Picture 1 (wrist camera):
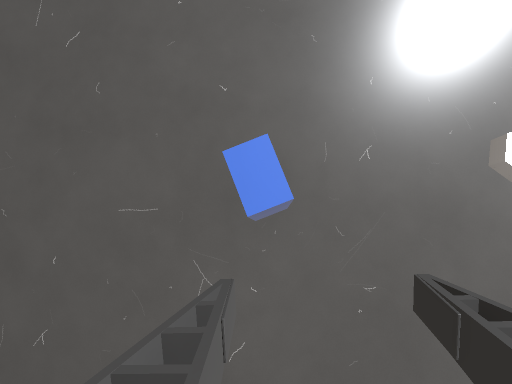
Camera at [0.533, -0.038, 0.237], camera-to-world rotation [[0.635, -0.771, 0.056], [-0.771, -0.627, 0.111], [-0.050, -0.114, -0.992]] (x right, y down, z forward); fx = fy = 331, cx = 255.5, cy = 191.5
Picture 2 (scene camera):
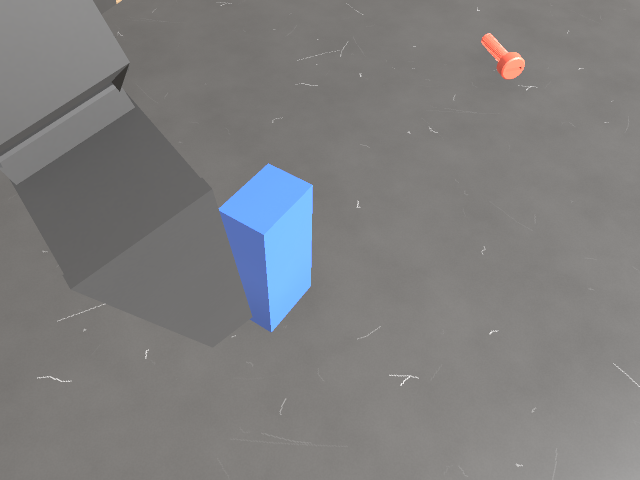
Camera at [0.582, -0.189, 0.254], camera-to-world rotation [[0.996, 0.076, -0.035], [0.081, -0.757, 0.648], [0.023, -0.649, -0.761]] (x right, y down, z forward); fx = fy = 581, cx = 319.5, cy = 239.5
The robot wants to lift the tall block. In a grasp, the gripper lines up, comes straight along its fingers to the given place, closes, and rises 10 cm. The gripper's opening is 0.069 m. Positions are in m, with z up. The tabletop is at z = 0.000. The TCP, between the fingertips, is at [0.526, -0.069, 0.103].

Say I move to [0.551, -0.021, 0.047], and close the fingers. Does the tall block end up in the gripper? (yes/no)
yes
